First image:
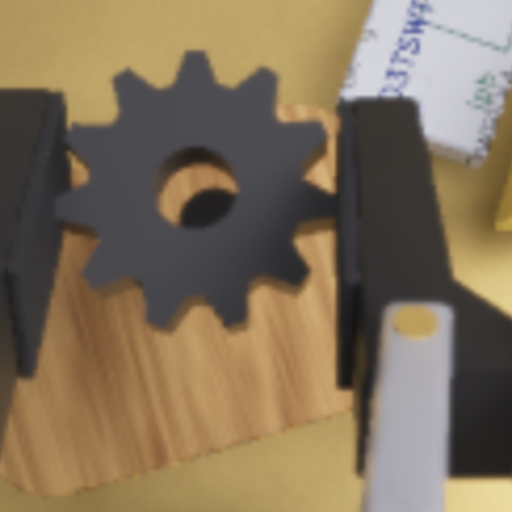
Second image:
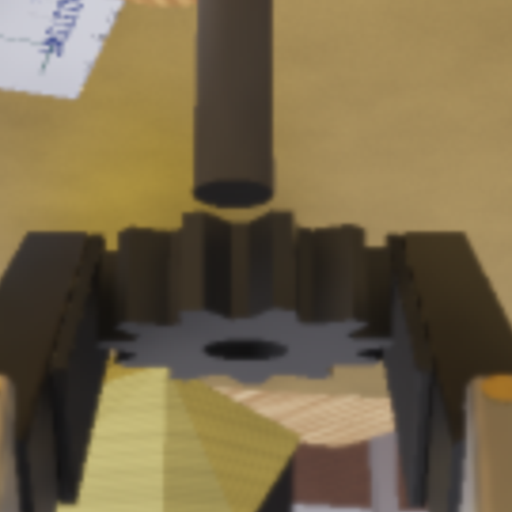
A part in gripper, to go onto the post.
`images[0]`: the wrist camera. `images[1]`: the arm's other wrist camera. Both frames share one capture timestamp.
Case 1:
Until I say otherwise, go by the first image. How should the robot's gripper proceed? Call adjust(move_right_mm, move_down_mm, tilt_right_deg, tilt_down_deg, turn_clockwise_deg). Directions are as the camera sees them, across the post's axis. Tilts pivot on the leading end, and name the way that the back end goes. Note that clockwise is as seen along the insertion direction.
adjust(1.5, 1.2, 0, 0, 0)

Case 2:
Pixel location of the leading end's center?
(200, 203)

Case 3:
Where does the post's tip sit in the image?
(214, 223)

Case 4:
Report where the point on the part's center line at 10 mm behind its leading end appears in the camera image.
(195, 189)

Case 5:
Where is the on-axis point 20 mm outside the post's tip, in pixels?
(207, 196)

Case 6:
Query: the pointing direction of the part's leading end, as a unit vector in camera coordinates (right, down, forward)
[0.02, 0.22, 0.97]

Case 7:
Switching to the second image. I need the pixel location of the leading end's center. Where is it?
(245, 259)

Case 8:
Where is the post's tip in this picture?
(233, 194)

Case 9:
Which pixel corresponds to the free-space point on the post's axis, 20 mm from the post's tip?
(231, 356)

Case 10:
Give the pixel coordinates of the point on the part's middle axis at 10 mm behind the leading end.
(245, 341)

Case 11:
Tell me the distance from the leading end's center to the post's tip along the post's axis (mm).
8

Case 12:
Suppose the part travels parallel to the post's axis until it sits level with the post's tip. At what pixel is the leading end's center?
(246, 198)

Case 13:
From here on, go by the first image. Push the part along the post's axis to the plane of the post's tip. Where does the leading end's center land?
(203, 214)
